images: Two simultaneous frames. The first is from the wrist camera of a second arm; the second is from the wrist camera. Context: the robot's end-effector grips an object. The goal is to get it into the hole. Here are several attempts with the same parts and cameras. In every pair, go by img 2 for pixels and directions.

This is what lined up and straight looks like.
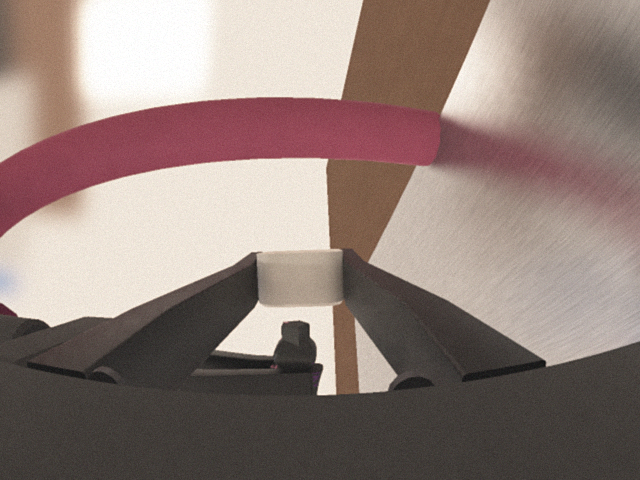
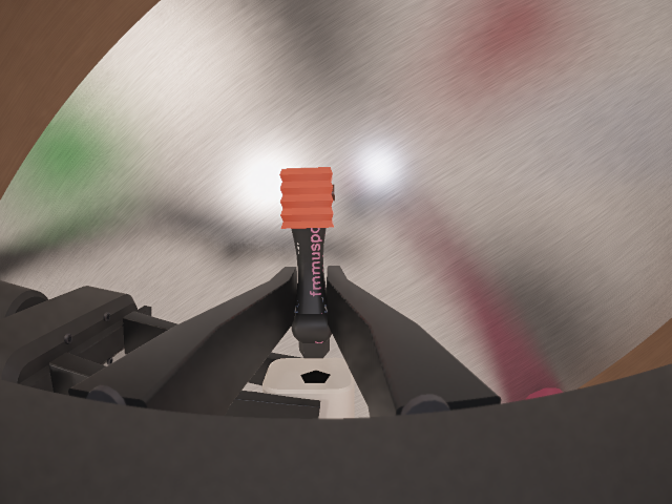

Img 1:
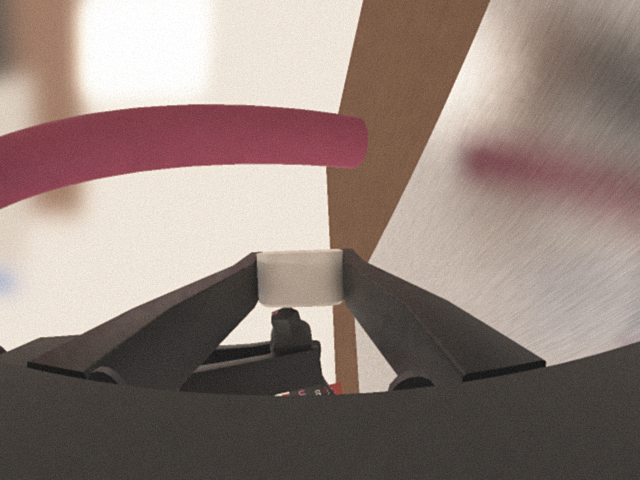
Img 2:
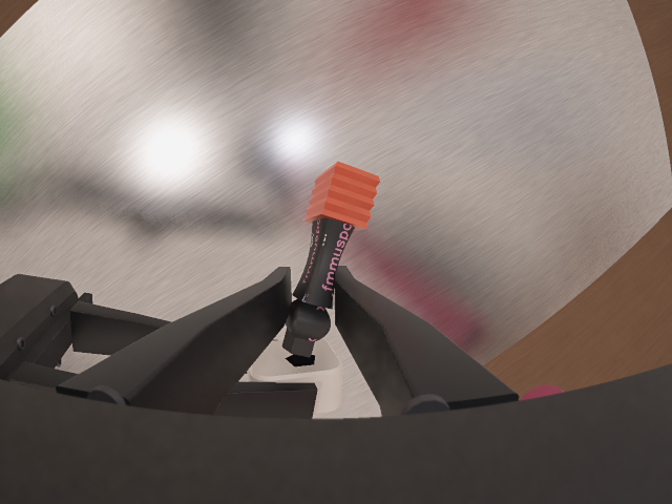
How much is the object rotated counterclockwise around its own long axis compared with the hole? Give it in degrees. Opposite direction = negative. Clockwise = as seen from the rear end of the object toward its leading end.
-2.7
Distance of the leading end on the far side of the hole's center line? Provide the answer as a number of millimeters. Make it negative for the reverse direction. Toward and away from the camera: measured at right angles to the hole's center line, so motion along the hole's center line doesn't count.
-4.7
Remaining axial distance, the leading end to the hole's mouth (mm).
5.9 mm
